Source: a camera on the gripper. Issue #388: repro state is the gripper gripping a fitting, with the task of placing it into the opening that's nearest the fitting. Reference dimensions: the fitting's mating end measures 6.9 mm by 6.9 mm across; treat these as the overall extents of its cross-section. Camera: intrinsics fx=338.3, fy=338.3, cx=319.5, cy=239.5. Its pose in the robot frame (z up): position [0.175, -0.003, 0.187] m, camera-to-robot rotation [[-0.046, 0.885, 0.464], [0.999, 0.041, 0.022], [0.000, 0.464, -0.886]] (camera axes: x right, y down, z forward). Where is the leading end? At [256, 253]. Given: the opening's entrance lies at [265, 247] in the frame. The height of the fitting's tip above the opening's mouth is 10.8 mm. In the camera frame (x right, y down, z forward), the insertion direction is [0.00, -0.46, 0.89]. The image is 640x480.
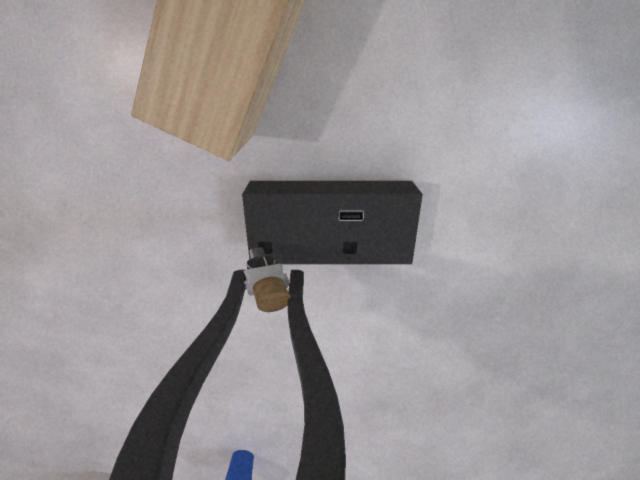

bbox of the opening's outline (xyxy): [257, 241, 272, 254]
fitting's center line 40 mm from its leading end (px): [273, 299]
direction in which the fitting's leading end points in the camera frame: [-0.33, -0.45, 0.83]
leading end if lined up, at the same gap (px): [262, 257]
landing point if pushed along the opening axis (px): [260, 243]

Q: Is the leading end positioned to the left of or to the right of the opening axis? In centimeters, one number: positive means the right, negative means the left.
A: -0.33

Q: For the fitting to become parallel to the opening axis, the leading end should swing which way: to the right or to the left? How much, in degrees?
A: right, 18.5 degrees

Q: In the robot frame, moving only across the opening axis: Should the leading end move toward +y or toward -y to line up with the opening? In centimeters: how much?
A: +y, 0.27 cm

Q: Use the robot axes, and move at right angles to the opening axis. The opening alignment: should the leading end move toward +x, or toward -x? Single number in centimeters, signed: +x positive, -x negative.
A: +0.24

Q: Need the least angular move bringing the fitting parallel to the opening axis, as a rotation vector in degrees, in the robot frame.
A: [19, 0, 0]

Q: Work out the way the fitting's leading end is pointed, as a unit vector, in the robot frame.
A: [0.00, -0.33, -0.94]

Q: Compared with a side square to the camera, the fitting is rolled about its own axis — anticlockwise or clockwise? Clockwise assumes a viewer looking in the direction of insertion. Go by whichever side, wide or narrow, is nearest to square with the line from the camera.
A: clockwise
